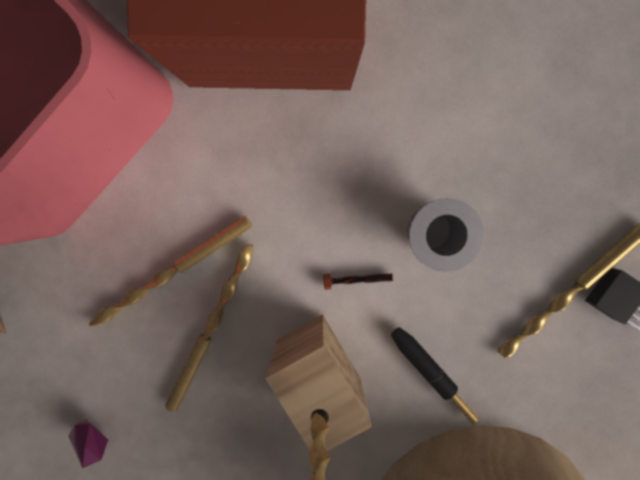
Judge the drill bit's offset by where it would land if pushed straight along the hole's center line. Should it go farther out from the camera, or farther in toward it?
Farther out from the camera, 4.5 mm.
